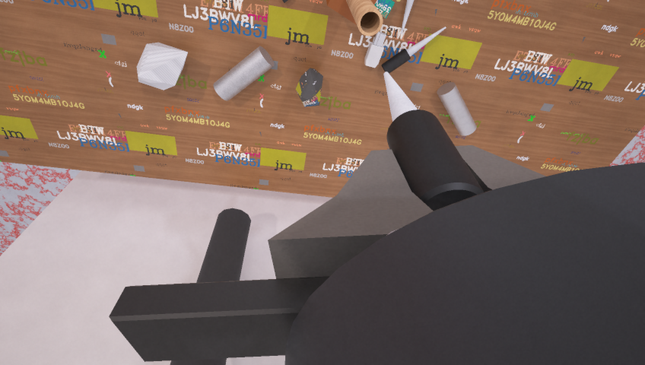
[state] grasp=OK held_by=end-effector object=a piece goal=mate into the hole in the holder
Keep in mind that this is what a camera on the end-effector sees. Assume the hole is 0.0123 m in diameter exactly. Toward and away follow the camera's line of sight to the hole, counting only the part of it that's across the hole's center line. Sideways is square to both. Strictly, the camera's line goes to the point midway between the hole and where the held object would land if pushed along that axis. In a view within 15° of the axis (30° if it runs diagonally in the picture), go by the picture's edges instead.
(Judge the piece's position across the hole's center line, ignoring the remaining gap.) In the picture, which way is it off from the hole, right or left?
left

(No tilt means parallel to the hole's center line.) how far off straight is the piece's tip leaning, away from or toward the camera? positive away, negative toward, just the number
+2.6°

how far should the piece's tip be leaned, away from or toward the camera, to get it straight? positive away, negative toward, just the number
-2.6°

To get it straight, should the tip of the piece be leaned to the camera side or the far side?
Lean it 2.6° to the camera side.
